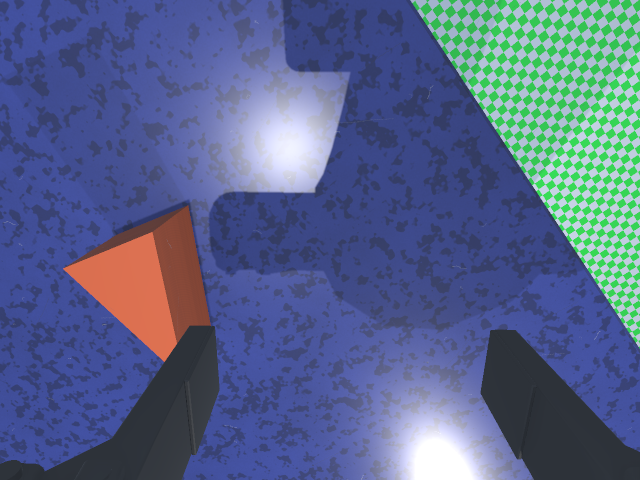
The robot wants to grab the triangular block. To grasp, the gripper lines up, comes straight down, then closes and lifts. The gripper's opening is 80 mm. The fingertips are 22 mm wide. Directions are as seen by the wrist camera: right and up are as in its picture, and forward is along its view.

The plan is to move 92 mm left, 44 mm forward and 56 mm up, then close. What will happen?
A finger catches its edge, and pushes it aside.

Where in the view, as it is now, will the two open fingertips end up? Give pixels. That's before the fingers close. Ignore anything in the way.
(19, 189) and (215, 192)

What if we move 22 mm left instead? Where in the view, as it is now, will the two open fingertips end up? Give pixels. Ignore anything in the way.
(144, 358) and (411, 362)

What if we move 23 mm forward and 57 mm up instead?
(233, 180) and (459, 183)

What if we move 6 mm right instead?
(237, 358) and (504, 362)

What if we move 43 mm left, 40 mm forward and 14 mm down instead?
(132, 365) and (335, 368)
